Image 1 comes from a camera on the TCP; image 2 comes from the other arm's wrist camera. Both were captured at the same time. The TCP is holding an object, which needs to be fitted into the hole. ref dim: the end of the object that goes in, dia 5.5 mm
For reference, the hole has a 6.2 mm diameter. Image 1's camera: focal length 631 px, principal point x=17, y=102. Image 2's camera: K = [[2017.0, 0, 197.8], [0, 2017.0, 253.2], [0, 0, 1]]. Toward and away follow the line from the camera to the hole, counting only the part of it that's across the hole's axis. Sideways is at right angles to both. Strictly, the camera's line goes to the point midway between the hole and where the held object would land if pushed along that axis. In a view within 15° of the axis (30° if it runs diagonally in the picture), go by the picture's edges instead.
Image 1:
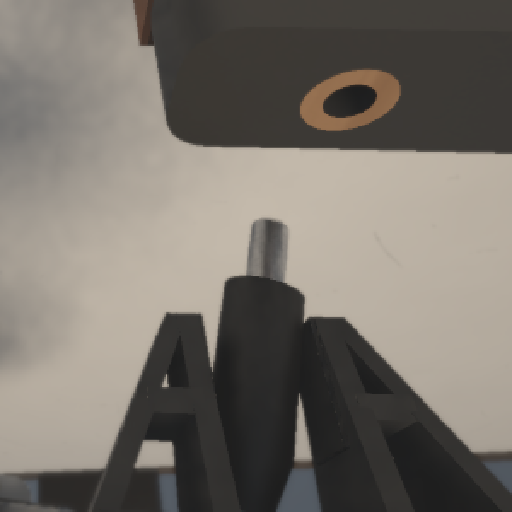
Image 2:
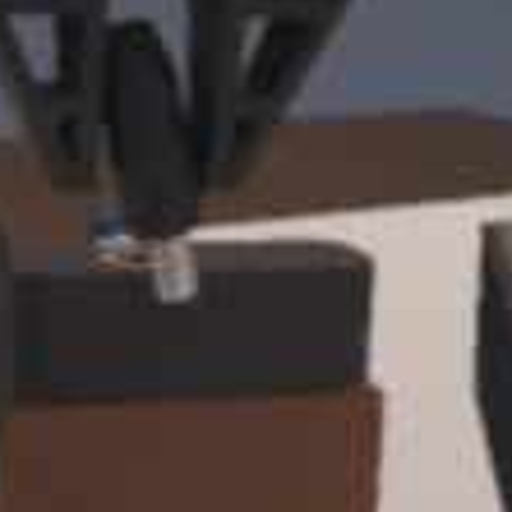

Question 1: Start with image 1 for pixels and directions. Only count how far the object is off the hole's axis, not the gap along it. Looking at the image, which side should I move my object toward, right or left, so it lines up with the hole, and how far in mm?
Right, 14.3 mm
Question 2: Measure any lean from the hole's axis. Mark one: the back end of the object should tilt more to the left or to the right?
right
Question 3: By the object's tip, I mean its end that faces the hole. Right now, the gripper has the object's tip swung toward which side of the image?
Right
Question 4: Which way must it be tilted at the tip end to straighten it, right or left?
left
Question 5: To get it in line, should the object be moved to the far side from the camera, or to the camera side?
To the camera side, 24.0 mm.
